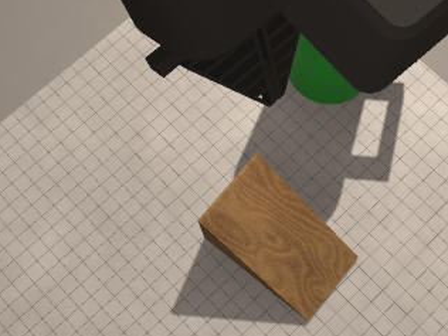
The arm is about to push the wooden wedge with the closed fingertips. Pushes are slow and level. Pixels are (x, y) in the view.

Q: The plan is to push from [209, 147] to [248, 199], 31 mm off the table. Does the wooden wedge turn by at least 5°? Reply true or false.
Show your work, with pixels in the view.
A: In the view, it goes mostly down.
The center of mass is at [266, 230]. Projected to the push's height, it's at [267, 225].
The push's line passes through the center of mass.
Pushing down, through the center of mass, slides it with almost no turn.
Answer: false
